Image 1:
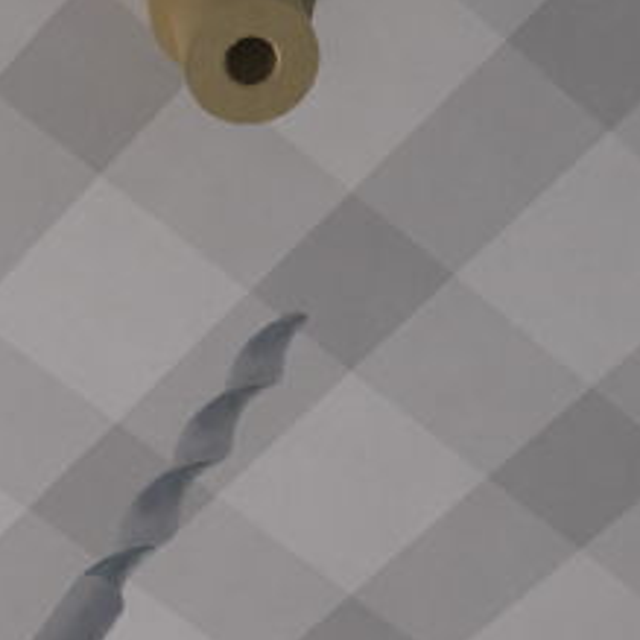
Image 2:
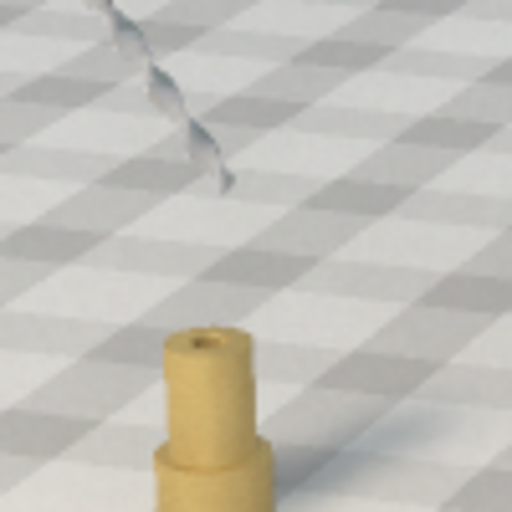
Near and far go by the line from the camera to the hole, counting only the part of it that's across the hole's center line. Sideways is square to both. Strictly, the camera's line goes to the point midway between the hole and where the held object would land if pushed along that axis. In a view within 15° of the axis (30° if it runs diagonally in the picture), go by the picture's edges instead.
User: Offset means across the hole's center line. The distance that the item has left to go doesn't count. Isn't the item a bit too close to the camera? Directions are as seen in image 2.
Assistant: Yes

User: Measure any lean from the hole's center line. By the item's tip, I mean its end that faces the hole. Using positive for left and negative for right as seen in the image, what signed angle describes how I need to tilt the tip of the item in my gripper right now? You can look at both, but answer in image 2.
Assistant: 26°

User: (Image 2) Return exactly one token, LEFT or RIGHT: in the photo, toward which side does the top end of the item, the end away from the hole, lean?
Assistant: LEFT

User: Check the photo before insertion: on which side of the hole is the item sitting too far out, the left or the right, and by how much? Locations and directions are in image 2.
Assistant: The right, 3.4 mm

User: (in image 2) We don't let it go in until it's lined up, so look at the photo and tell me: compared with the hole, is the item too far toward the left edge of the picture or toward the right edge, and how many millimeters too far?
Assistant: Toward the right edge, 3.4 mm

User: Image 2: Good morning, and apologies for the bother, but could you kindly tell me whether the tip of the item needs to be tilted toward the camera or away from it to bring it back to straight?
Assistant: Toward

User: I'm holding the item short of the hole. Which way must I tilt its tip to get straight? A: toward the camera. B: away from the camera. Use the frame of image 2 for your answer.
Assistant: A

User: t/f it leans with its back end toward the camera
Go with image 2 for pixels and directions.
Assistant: true
